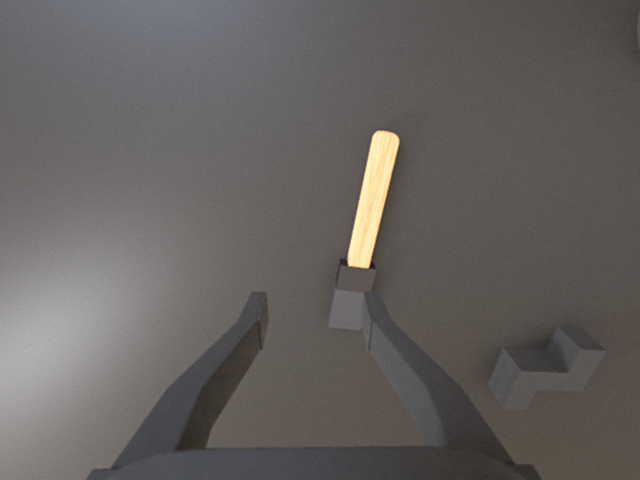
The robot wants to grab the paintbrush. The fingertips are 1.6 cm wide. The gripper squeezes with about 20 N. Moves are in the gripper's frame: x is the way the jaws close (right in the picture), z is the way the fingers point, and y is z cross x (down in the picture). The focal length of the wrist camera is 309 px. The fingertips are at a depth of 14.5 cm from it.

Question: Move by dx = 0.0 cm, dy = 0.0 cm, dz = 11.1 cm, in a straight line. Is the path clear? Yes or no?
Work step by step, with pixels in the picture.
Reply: Path of the gripper's tip: [315, 306] to [315, 220]
Height above the table: 13.5 cm to 2.3 cm
Nothing is in the way.
Answer: Yes

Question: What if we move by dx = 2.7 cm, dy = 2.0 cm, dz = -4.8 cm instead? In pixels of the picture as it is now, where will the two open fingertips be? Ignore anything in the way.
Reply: [328, 434] and [451, 433]

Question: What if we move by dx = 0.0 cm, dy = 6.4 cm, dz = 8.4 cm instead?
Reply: [287, 306] and [342, 306]

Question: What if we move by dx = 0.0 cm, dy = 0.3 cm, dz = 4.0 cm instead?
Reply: [277, 268] and [352, 268]

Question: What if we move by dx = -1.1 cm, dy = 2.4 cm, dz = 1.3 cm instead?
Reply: [254, 328] and [336, 328]

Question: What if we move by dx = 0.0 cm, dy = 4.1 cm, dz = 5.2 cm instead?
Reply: [282, 308] and [347, 308]

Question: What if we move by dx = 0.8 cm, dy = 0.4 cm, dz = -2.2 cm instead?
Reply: [280, 347] and [388, 346]

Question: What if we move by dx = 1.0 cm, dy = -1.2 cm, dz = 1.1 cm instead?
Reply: [290, 272] and [381, 272]

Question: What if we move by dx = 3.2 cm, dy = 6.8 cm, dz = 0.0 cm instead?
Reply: [332, 405] and [410, 404]
